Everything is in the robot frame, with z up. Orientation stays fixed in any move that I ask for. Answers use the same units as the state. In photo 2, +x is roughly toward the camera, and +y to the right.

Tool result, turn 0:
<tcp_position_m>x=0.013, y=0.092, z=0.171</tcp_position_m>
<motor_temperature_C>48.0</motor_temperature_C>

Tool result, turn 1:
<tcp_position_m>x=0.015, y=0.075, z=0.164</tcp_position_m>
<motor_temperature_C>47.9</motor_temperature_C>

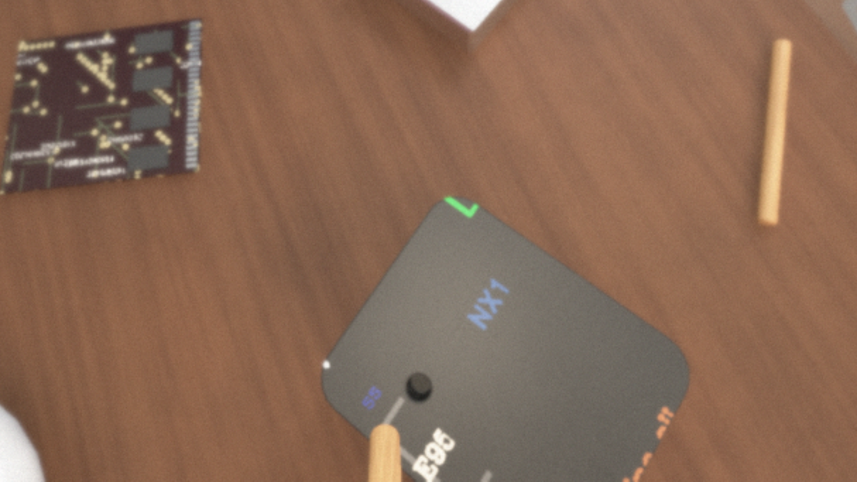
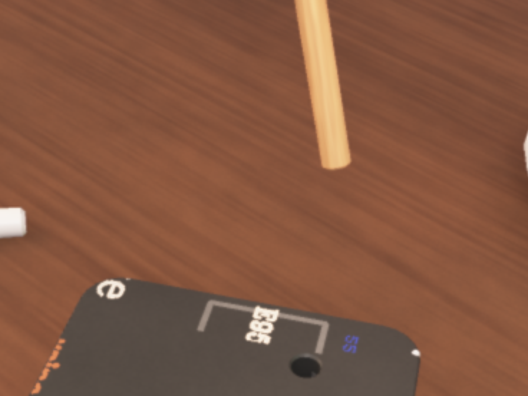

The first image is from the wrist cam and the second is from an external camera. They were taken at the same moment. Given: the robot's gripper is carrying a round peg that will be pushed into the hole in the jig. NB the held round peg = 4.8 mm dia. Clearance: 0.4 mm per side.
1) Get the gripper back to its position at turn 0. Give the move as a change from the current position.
x=-0.002, y=0.017, z=0.007
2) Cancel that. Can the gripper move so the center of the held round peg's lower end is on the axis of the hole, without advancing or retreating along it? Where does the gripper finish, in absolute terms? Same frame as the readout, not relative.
x=0.020, y=0.074, z=0.164
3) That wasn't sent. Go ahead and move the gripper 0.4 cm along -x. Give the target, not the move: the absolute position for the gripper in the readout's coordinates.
x=0.011, y=0.075, z=0.164
